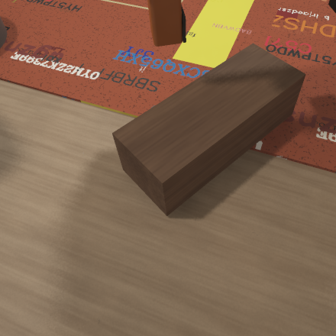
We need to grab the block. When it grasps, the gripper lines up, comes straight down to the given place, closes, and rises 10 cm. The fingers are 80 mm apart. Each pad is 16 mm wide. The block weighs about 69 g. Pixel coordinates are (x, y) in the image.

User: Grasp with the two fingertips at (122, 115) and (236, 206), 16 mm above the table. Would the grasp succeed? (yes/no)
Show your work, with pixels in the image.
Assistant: Way in: clear.
The fingers overlap it by 16 mm from their tips.
Width at the pads: 37 mm
Once gripped, the pads press on it head-on.
Weight: about 69 g
Center of mass: (213, 122), 30 mm horizontally from the middle of where it's gripped
The pads can hold that.
Answer: yes
